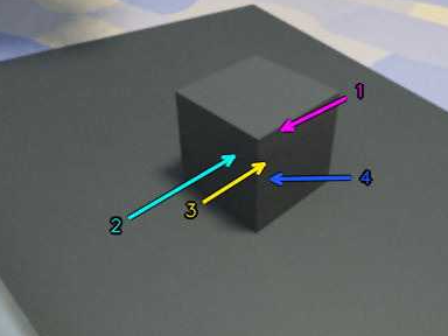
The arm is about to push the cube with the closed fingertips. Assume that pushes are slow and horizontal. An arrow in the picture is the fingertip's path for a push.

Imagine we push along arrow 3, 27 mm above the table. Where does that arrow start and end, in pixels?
From [204, 201] to [263, 164]

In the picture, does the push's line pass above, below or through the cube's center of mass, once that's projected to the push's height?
Below it

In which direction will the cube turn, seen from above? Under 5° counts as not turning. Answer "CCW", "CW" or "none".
CCW
